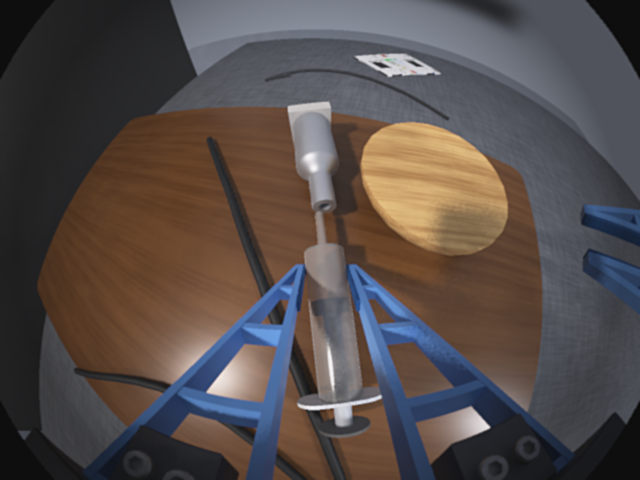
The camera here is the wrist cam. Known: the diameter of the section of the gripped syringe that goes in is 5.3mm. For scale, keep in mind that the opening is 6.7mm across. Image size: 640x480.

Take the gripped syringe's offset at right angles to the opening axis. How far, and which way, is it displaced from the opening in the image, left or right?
3 mm left
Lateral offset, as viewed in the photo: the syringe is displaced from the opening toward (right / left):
Left
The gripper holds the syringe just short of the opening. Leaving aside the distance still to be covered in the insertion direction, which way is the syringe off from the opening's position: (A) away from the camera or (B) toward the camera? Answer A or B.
A
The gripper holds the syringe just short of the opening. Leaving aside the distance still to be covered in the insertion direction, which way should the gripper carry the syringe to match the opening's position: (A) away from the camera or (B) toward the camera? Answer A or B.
B
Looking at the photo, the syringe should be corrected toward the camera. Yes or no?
Yes
